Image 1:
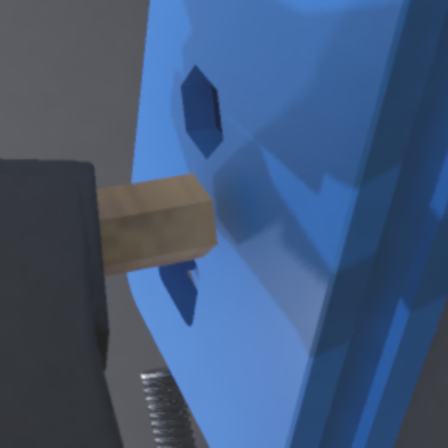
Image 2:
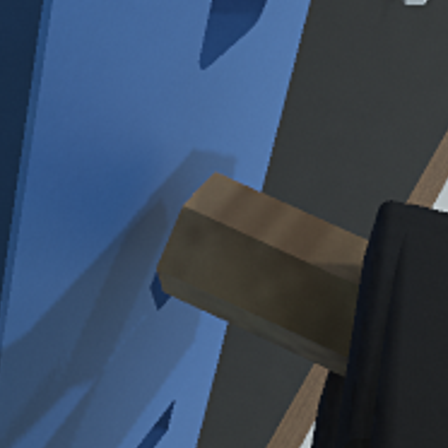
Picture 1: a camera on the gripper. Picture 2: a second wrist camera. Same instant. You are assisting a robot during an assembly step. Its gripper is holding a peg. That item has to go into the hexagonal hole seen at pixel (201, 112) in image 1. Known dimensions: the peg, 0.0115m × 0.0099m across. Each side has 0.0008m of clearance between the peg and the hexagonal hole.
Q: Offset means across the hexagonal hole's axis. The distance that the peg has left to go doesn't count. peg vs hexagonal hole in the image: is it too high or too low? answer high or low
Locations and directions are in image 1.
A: low
